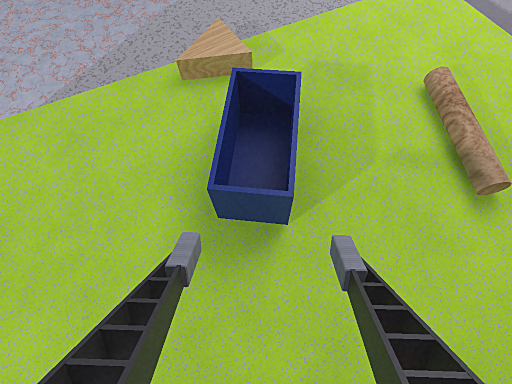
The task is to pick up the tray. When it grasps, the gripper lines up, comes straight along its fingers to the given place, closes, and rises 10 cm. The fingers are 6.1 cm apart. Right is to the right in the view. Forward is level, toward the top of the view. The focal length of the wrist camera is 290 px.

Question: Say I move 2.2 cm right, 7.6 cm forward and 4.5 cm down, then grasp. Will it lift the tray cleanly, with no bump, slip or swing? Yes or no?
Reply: Yes

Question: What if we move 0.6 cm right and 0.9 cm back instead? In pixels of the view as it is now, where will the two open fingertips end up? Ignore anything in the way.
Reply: (212, 261) and (345, 264)

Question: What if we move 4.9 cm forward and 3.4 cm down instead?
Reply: (217, 183) and (310, 185)
